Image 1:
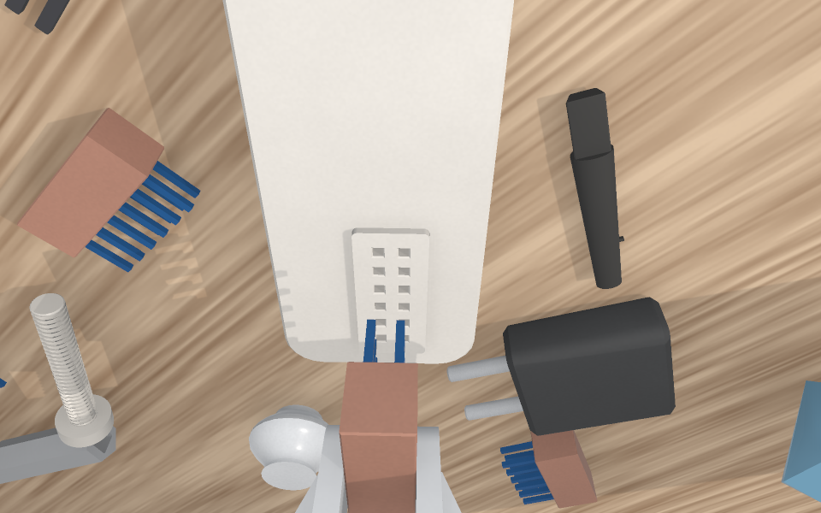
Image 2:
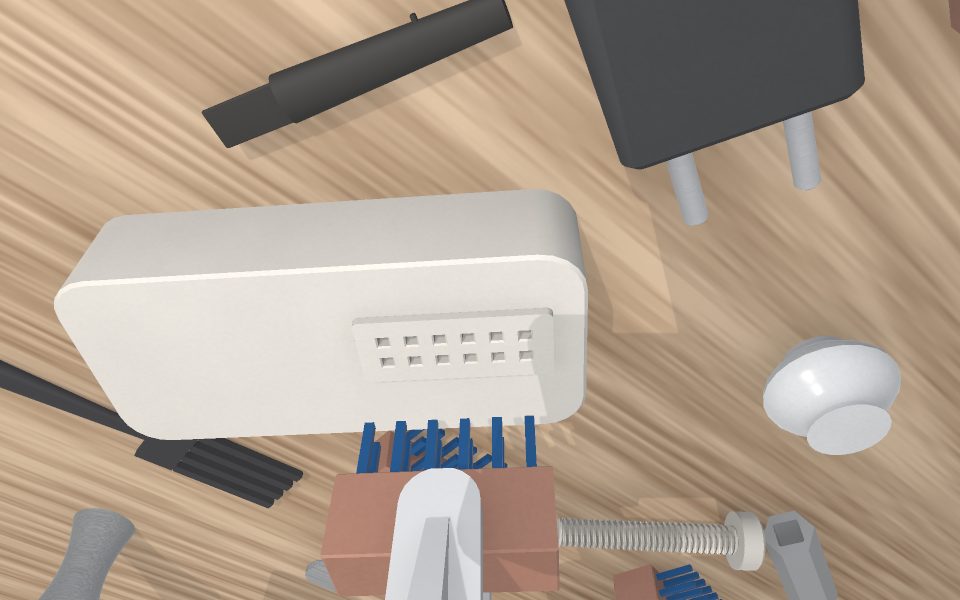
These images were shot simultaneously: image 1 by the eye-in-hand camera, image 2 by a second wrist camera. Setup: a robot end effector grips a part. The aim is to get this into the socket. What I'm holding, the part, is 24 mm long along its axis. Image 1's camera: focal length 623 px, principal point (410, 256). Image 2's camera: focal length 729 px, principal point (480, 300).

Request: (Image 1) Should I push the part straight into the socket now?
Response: Yes. It's lined up and straight, so push it straight in.
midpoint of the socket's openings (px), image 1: (391, 298)
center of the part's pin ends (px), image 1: (387, 368)
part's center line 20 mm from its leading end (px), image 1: (381, 465)
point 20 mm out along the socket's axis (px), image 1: (387, 375)
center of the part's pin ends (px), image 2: (451, 432)
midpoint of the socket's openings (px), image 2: (455, 349)
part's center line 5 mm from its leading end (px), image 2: (449, 457)
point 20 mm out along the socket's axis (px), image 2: (450, 439)
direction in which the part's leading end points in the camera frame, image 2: [0.01, -0.66, 0.75]
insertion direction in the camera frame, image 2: [0.01, -0.66, 0.75]
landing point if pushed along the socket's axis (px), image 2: (455, 350)
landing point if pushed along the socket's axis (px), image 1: (390, 298)
